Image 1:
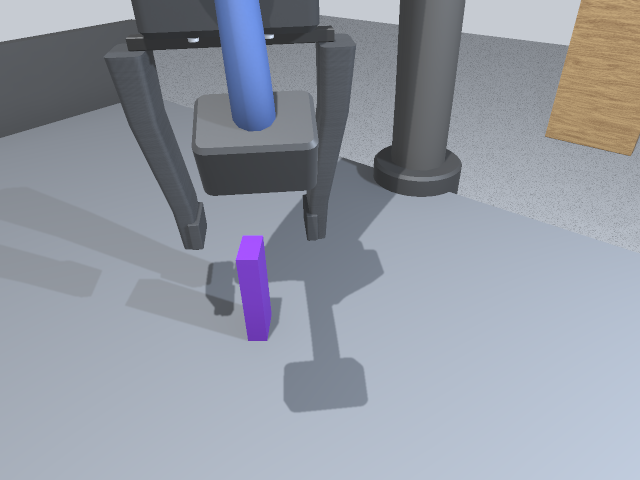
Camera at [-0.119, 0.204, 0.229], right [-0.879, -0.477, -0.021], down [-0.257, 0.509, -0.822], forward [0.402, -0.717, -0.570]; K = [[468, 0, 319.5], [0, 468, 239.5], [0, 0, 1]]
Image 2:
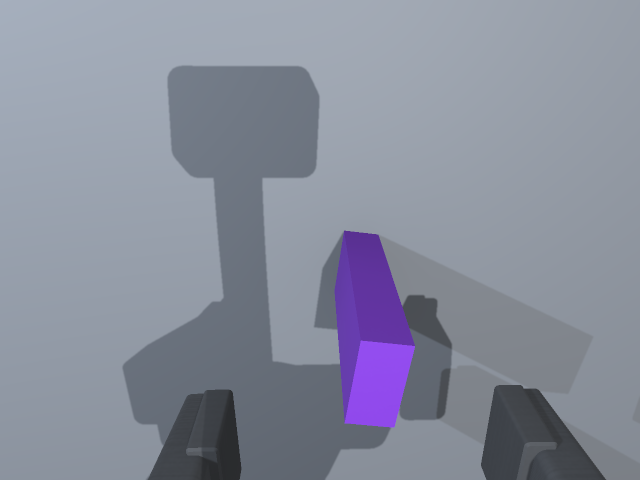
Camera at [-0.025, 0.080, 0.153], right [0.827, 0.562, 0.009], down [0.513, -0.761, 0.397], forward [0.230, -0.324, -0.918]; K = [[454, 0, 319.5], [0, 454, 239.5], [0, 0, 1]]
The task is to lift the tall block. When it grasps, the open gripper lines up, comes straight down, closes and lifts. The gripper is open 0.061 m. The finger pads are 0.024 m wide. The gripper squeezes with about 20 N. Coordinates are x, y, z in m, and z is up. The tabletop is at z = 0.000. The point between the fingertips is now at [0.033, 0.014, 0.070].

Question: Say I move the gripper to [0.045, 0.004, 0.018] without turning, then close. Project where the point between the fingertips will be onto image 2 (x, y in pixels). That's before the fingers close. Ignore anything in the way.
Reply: [359, 350]

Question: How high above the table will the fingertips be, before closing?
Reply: 0.018 m

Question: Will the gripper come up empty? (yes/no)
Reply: yes

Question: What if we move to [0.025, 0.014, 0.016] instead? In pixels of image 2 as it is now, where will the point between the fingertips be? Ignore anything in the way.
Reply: [329, 299]

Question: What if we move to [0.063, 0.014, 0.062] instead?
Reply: [447, 453]

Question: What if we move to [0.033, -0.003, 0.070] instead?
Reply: [321, 471]
